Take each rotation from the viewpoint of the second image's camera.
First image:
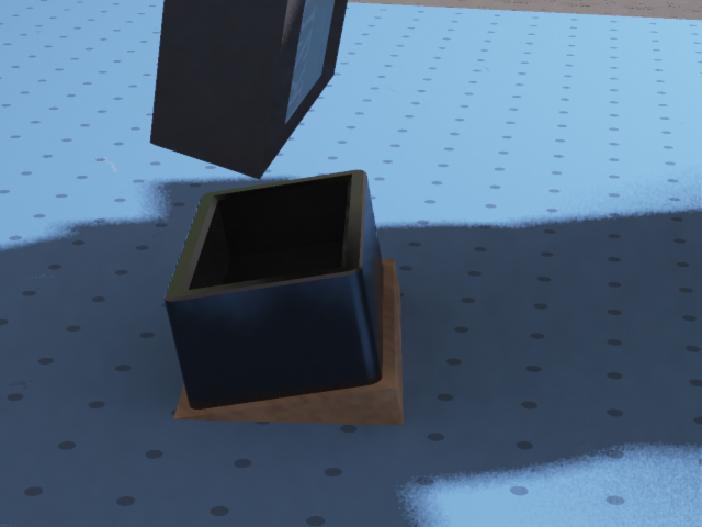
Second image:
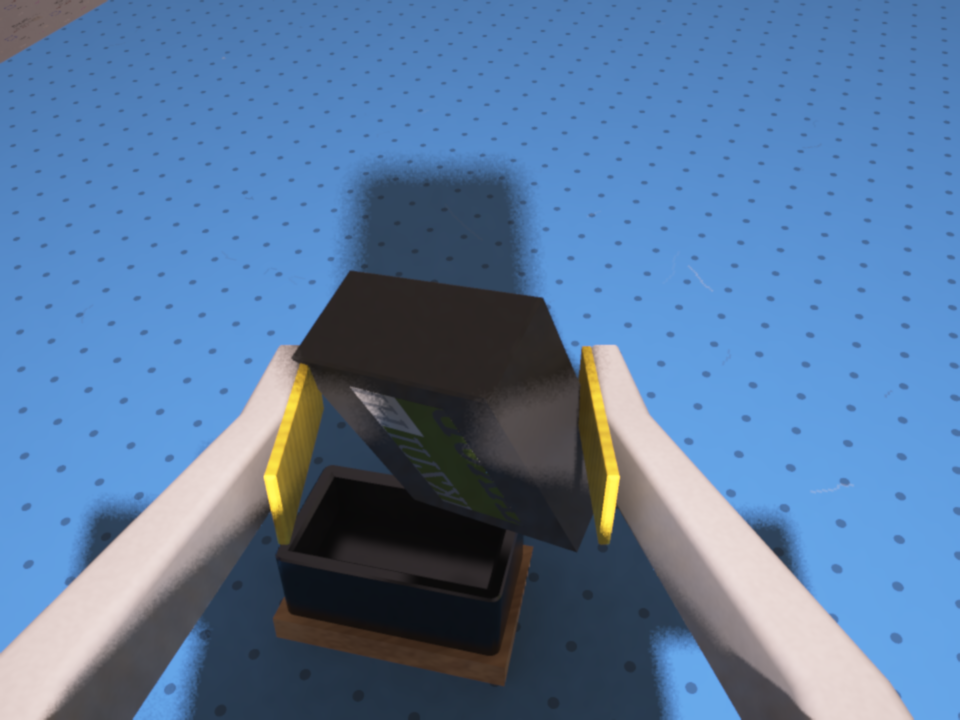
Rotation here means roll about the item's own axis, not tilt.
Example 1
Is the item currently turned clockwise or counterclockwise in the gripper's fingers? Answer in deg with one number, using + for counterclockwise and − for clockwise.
-27.3
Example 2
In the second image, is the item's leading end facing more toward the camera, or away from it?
Away
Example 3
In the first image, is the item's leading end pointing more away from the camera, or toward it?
Away
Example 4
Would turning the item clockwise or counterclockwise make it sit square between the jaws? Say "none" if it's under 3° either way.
Counterclockwise
